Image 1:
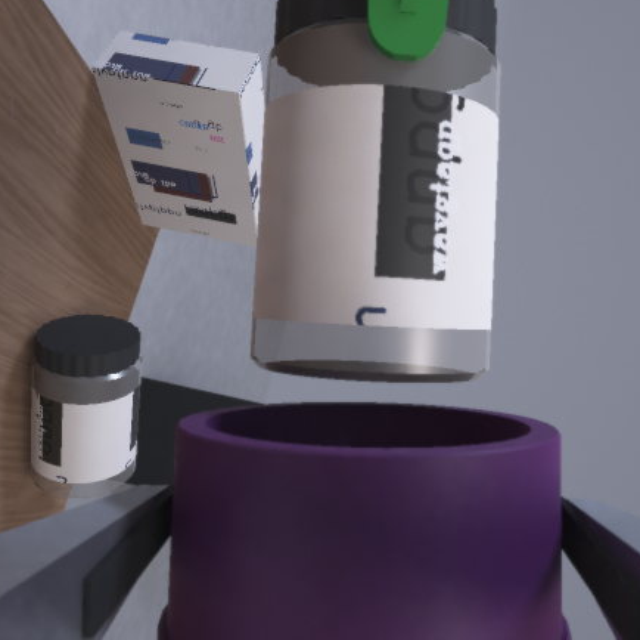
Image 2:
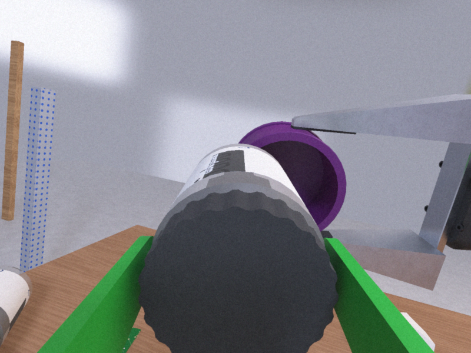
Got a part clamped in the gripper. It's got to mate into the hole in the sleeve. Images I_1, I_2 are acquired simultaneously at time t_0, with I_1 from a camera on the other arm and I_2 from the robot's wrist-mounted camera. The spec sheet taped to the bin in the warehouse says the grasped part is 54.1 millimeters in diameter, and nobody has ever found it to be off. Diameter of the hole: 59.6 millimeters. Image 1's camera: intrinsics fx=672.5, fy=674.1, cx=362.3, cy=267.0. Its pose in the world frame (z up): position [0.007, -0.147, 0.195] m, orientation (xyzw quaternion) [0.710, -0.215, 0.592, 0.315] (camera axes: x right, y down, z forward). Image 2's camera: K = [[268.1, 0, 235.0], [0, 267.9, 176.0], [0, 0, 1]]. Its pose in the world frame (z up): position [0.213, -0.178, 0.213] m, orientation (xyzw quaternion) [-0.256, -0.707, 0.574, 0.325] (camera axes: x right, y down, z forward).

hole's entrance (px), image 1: [367, 420]
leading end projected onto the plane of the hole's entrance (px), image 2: [239, 186]
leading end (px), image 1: [369, 369]
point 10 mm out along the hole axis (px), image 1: [368, 366]

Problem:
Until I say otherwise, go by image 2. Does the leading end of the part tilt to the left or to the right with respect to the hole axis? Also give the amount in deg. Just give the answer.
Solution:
left, 2.4 degrees
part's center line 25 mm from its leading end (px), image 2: [238, 209]
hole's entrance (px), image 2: [285, 191]
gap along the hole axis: 8 mm

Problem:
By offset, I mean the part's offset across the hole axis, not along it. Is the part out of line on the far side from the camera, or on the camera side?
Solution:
On the camera side, 6 mm.

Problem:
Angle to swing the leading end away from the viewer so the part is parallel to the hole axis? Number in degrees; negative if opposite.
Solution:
-1.2

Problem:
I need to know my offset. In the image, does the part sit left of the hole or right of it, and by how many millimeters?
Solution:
Left of it, 26 mm
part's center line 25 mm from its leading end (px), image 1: [374, 260]
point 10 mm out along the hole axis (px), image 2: [287, 197]
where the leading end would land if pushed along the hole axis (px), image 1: [368, 405]
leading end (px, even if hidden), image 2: [238, 191]
